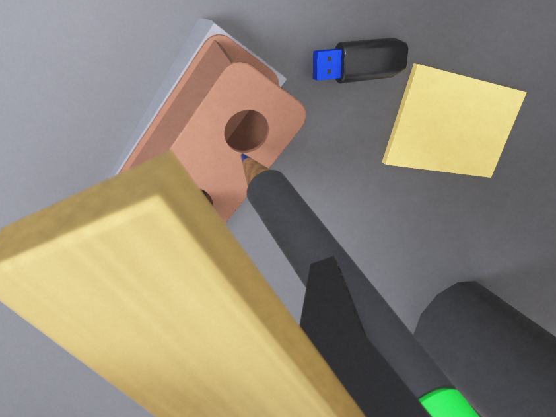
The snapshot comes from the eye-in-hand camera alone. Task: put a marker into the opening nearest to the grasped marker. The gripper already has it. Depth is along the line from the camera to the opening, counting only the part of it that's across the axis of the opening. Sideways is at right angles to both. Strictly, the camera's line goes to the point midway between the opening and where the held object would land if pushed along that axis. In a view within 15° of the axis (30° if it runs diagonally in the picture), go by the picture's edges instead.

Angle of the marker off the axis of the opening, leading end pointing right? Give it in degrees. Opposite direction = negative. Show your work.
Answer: Leading end at (242, 155)
50 mm back along its center line: (313, 252)
If it were straight, that would be at (291, 251)
The difference has a component of 18.4 px right
At about 4.15 px/mm, that's 18.4 / 4.15 = 4.4 mm
Its tail end leans asin(4.4 / 50) = 5° that way, so its leading end points left
Final answer: -5

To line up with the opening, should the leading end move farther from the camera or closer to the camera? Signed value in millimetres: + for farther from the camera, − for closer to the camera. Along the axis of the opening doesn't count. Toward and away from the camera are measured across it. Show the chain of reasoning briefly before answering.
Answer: Leading end at (242, 155), opening at (246, 131)
Gap along the axis ≈ 9.5 mm
Pushed straight in, it lands at (235, 142)
Its miss has a component of 3.8 px farther from the camera
Scale that way ≈ 2.69 px/mm
Offset = 3.8 / 2.69 = 1.4 mm
Final answer: -1.4

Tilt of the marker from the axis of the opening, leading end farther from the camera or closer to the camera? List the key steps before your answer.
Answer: Leading end at (242, 155)
50 mm back along its center line: (313, 252)
If it were straight, that would be at (291, 251)
The difference has a component of 12.5 px farther from the camera
At about 2.98 px/mm, that's 12.5 / 2.98 = 4.2 mm
Its tail end leans asin(4.2 / 50) = 5° that way, so its leading end points closer to the camera
Final answer: Closer
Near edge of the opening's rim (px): (236, 112)
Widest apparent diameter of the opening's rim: 46 px
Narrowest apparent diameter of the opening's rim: 41 px
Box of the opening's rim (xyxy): [224, 109, 268, 152]
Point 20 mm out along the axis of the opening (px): (262, 159)
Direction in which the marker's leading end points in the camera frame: [-0.39, -0.59, 0.71]
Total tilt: 7°
